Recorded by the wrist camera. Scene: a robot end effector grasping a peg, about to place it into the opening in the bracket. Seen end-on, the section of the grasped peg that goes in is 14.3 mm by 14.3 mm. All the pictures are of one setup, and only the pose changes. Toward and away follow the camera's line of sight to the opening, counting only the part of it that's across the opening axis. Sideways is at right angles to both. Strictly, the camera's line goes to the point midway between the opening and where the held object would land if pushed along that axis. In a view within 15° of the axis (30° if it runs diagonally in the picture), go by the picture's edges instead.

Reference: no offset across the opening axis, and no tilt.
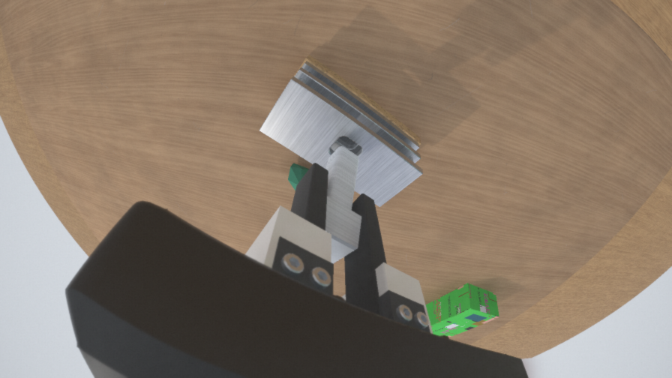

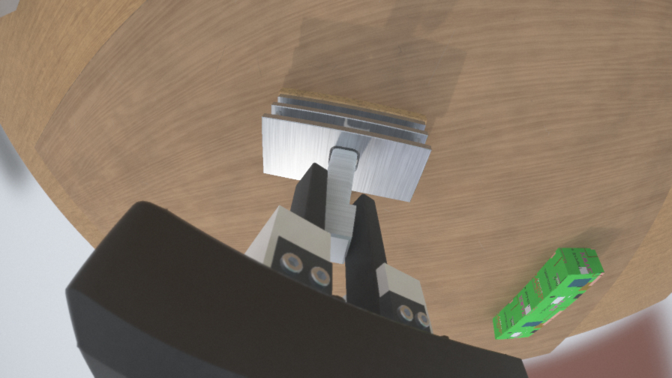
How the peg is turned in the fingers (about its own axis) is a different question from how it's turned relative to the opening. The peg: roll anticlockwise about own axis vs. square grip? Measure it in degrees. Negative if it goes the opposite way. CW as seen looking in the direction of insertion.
28
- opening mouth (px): [343, 159]

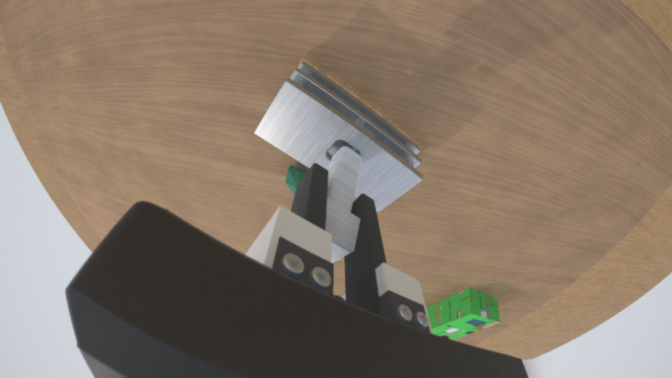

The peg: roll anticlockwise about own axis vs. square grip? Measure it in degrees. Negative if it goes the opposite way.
0
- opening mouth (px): [342, 154]

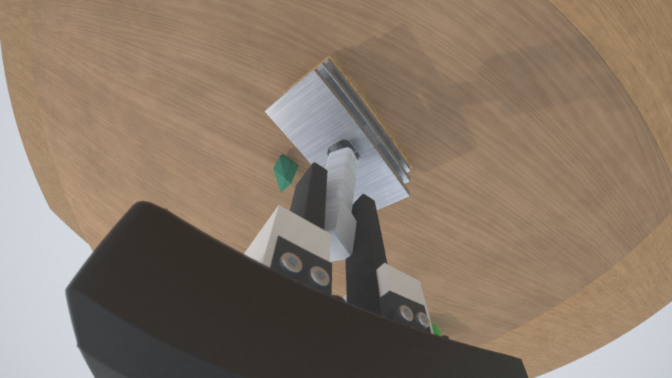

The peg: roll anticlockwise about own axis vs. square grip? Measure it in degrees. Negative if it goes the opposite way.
-29
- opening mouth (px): [343, 154]

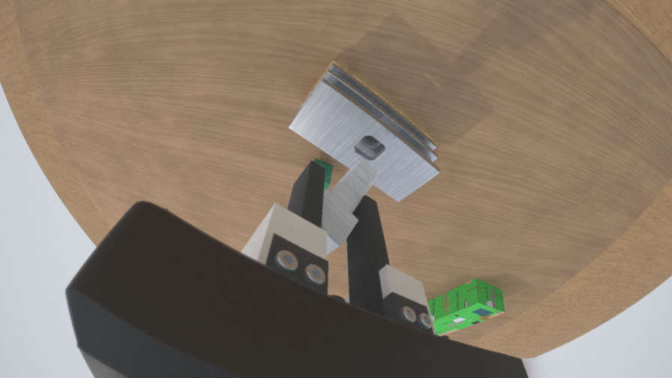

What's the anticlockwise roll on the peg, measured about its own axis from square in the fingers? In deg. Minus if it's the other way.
0
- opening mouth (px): [369, 149]

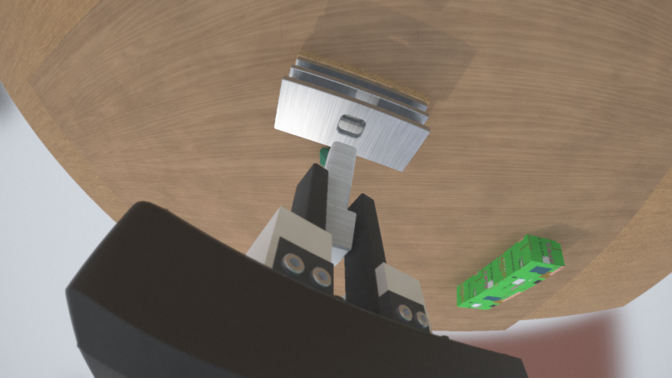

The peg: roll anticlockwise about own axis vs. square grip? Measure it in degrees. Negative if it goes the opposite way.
16
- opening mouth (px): [351, 127]

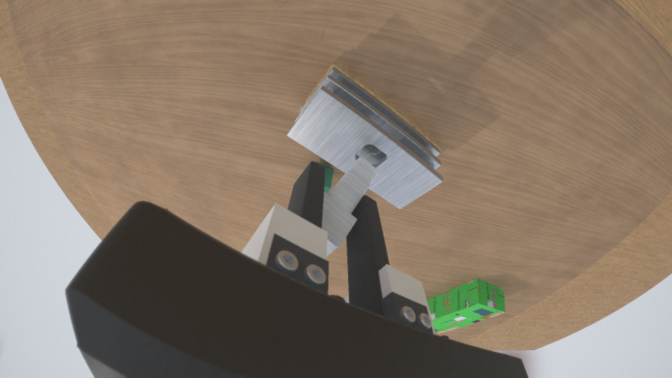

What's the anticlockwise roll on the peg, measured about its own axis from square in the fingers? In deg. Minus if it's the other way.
6
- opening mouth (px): [370, 157]

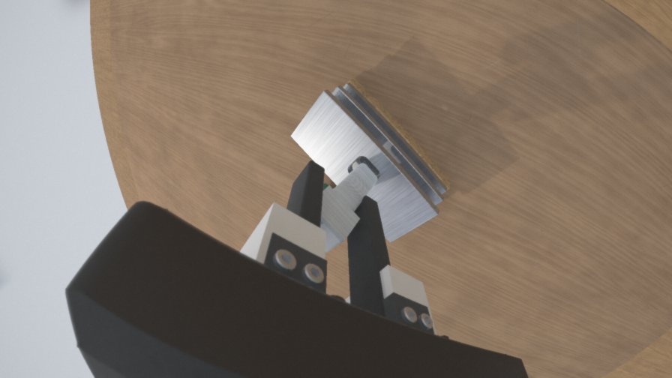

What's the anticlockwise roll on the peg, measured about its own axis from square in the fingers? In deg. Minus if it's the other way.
-3
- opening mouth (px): [363, 172]
